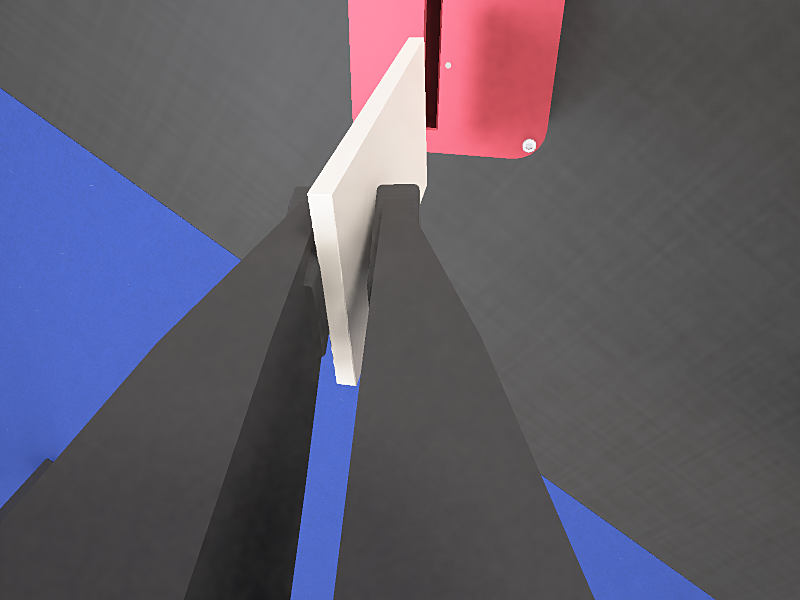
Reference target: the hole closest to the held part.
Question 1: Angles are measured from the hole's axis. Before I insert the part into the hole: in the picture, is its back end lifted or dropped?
Dropped
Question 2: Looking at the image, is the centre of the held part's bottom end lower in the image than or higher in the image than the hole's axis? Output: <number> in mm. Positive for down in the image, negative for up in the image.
6
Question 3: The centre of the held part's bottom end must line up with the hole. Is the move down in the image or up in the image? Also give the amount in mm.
Up, 6 mm
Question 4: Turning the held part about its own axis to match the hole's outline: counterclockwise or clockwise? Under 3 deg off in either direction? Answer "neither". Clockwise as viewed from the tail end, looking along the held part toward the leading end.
neither
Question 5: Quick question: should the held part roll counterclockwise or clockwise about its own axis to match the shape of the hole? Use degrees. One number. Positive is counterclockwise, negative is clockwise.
-2
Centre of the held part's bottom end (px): (418,115)
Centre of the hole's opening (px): (431,64)
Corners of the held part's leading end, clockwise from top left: (409,37), (424,37), (427,184), (414,183)
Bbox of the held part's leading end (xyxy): [409, 37, 427, 184]
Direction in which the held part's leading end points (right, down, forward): [0.20, -0.61, 0.76]
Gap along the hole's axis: 42 mm
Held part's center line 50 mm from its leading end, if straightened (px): (378,179)
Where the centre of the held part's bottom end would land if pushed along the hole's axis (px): (441,81)
